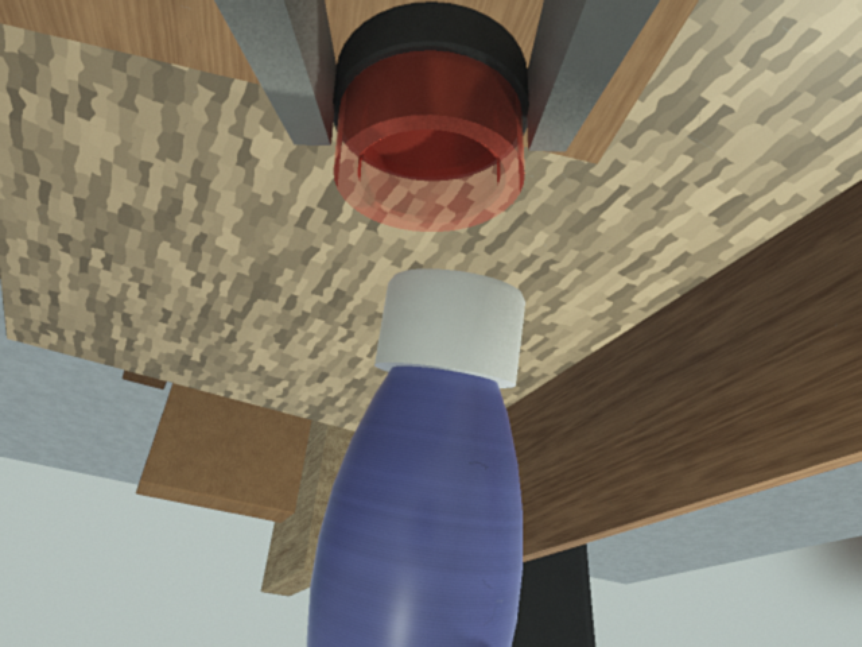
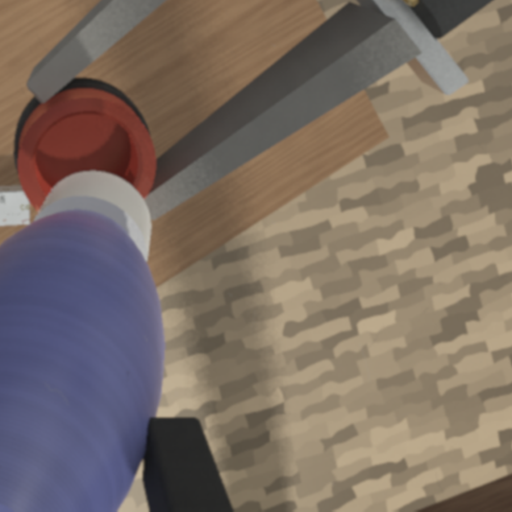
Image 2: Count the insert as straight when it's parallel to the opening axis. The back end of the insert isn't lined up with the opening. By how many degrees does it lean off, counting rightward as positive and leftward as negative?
-14°

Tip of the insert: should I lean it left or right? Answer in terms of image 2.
Left.

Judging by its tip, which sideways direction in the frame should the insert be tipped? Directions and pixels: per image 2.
Left

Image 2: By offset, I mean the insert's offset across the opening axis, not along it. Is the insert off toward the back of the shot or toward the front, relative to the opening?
Toward the back

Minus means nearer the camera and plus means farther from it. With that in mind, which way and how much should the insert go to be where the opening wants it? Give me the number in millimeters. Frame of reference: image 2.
-6.9 mm

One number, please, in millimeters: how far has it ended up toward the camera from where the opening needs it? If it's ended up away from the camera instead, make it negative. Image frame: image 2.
-6.9 mm
